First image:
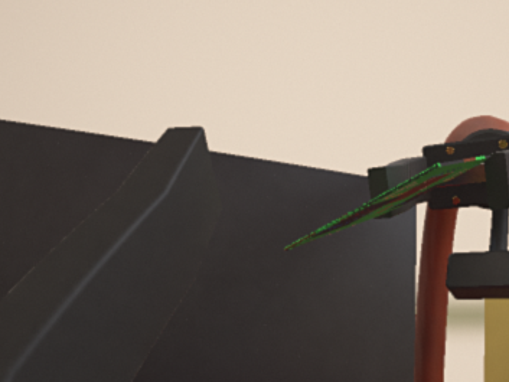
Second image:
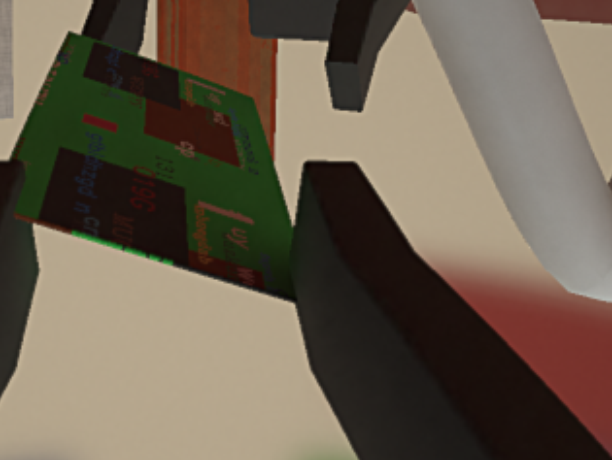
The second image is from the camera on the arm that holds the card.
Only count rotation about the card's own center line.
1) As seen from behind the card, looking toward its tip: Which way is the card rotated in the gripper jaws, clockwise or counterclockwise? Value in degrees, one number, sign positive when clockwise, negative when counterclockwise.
21
